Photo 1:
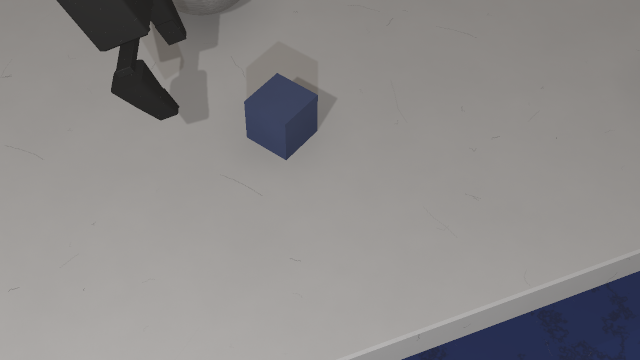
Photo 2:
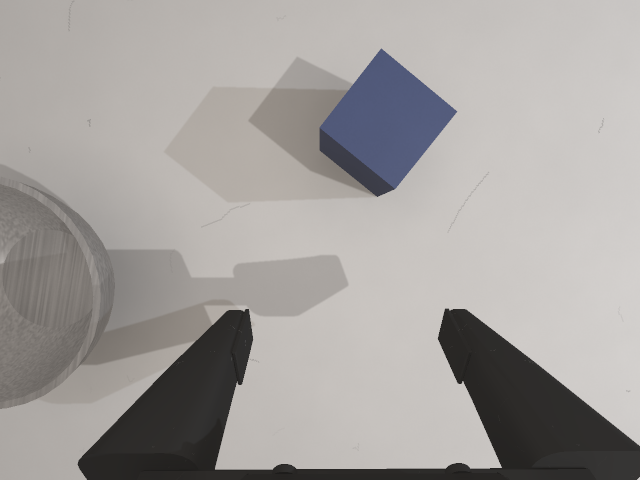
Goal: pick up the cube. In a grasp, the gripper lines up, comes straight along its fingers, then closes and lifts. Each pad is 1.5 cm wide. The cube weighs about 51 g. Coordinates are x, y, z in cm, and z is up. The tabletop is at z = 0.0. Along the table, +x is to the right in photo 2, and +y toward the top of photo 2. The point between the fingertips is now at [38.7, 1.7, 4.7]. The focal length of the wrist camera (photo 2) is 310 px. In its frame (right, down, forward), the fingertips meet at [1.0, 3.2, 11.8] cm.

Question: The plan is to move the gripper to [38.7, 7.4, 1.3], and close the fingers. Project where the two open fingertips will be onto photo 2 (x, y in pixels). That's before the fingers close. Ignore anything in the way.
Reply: [265, 183] and [416, 183]

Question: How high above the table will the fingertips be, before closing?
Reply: 1.3 cm

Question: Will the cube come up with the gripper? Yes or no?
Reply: No

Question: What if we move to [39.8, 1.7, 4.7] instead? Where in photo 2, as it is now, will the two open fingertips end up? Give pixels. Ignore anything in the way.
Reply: [279, 324] and [469, 323]

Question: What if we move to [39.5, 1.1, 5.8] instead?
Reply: [267, 351] and [476, 350]
